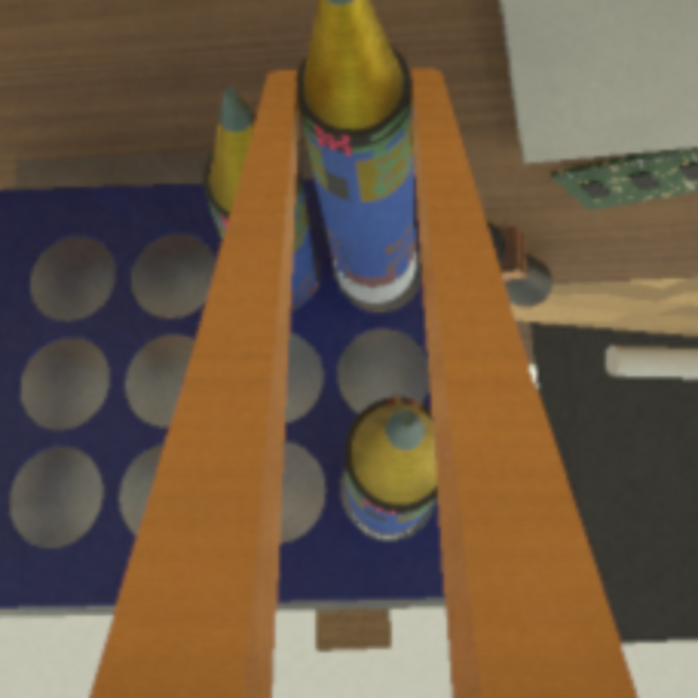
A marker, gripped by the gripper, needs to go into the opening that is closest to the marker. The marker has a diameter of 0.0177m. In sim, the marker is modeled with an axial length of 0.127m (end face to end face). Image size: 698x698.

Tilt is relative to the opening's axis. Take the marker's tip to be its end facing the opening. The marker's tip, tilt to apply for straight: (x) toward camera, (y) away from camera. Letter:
y

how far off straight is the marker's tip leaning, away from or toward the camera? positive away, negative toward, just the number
-1.9°

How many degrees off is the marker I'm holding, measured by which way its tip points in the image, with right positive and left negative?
3.0°

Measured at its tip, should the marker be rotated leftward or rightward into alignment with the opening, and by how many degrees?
Leftward, 3.0°

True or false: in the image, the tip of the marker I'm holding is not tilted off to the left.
True

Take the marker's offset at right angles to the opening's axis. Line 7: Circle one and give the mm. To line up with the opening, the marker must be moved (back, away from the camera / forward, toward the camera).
Back, away from the camera, 1.7 mm

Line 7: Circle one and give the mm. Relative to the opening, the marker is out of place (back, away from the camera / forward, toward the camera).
Forward, toward the camera, 1.7 mm
